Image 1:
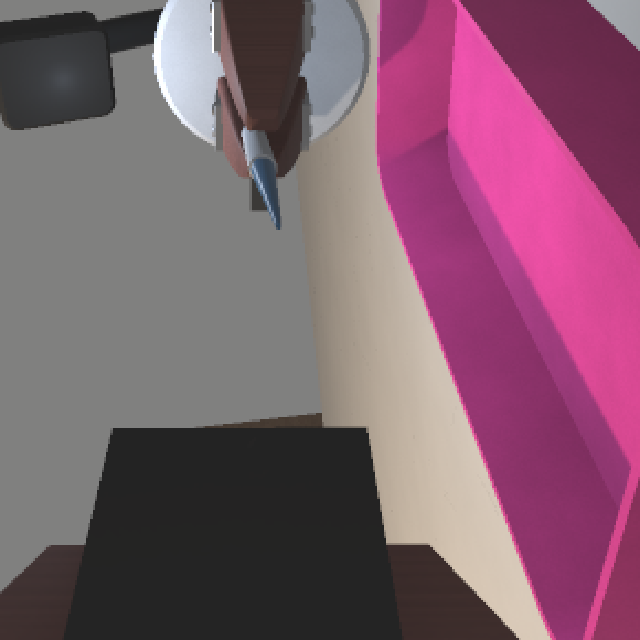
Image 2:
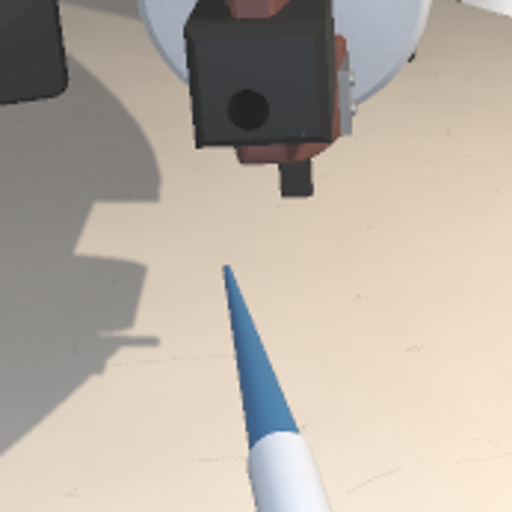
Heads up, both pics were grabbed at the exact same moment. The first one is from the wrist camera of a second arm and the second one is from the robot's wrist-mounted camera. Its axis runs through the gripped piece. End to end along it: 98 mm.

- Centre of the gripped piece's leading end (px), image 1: [278, 226]
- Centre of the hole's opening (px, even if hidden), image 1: [280, 500]
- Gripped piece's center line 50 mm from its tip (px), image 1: [262, 167]
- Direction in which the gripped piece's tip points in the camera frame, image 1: [0.06, 0.14, -0.99]
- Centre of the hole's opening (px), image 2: [248, 110]
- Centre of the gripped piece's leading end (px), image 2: [226, 268]
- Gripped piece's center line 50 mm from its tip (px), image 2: [281, 466]
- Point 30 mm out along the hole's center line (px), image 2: [232, 169]
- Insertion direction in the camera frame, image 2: [-0.03, -0.35, 0.94]
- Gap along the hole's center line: 64 mm
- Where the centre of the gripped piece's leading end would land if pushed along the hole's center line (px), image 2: [262, 115]
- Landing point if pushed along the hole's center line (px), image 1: [291, 519]

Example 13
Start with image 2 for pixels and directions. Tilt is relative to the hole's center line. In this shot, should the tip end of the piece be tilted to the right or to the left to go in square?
It should be tilted to the right.

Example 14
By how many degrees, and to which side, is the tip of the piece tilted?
11° to the left

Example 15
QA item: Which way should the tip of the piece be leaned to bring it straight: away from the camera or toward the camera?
The tip should be leaned 7° toward the camera.

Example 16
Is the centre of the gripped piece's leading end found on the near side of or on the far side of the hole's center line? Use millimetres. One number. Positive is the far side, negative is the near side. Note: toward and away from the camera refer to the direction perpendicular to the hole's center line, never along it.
0

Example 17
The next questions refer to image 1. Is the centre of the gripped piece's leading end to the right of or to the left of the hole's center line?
Right

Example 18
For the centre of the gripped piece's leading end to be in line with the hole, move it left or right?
Left
